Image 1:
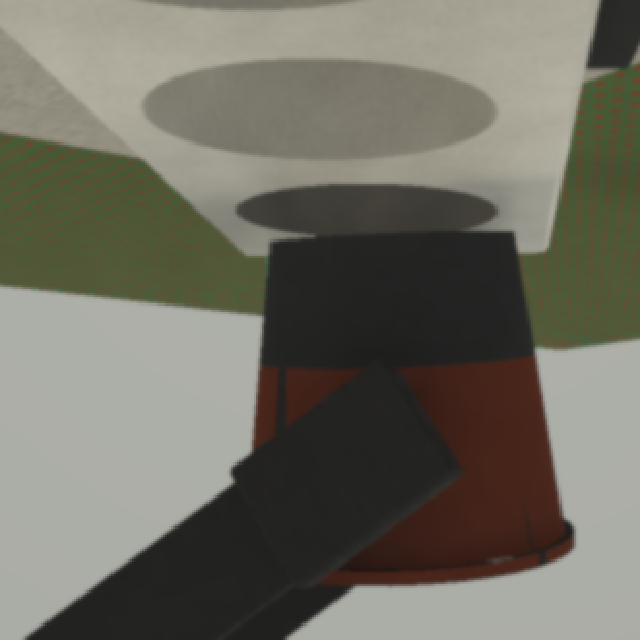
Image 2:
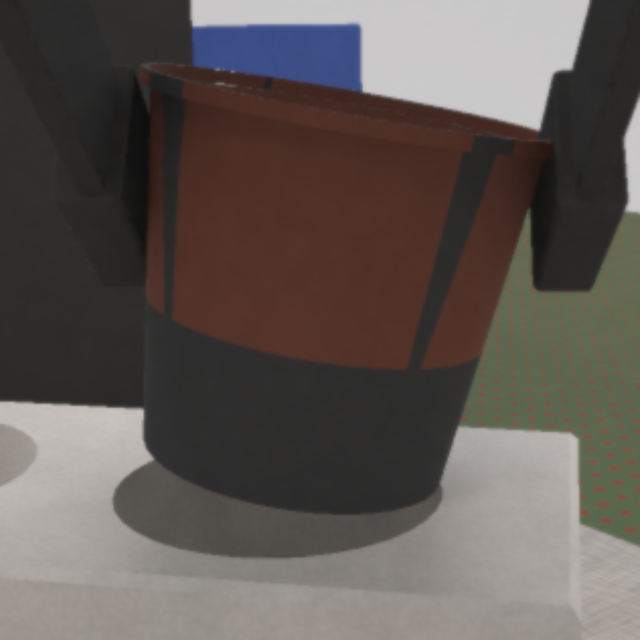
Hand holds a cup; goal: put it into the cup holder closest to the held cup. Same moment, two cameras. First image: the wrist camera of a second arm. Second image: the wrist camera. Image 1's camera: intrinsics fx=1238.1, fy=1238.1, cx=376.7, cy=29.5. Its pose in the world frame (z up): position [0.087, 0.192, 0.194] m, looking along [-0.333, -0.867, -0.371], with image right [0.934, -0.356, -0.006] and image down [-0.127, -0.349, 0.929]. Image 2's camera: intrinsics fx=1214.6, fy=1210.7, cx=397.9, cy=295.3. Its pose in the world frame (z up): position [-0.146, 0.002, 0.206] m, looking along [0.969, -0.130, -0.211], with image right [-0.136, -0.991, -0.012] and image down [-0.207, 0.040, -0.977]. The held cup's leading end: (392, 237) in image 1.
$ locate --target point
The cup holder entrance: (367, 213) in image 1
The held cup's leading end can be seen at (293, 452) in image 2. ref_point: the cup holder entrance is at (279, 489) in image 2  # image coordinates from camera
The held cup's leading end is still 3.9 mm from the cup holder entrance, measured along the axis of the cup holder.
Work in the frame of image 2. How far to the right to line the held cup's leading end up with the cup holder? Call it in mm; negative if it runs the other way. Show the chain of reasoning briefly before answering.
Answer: Leading end at (293, 452), cup holder at (279, 489)
Gap along the axis ≈ 3.9 mm
Pushed straight in, it lands at (294, 478)
Its miss has a component of 14.5 px to the right
Scale that way ≈ 7.27 px/mm
Offset = 14.5 / 7.27 = 2.0 mm
Answer: -2.0
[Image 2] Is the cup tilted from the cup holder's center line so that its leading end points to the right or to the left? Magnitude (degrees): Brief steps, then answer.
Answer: Leading end at (293, 452)
30 mm back along its center line: (329, 243)
If it were straight, that would be at (292, 240)
The difference has a component of 36.7 px to the right
At about 7.48 px/mm, that's 36.7 / 7.48 = 4.9 mm
Its rear end leans asin(4.9 / 30) = 9° that way, so its leading end points to the left
Answer: left, 9°
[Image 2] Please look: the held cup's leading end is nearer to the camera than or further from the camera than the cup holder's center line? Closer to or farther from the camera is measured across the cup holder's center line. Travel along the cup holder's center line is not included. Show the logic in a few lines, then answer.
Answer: Image 2: leading end at (293, 452), cup holder at (279, 489)
Image 1: leading end at (392, 237), cup holder at (367, 213)
Let g be the gap along the axis, d the offset away from image 2's camera, and s the offset to the right in image 2
s ≈ 2.0 mm
In image 2 it looks 5.0 mm out along the axis: 0.93 g + 0.36 d = 5.0
In image 1 it looks 4.3 mm across the axis (right is positive): 0.95 d + 0.32 s = 4.3
Solving: g = 3.9 mm, d = 3.9 mm
Answer: further
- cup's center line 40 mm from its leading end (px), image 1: (402, 484)
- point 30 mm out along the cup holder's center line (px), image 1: (366, 396)
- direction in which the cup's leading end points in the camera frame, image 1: [-0.04, -0.98, 0.19]
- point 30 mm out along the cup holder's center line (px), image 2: (277, 274)
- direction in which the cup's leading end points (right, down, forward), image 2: [-0.18, 0.96, 0.21]
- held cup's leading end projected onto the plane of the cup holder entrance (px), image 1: (392, 214)
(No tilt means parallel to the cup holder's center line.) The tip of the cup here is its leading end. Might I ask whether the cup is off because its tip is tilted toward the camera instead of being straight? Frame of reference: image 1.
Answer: Yes
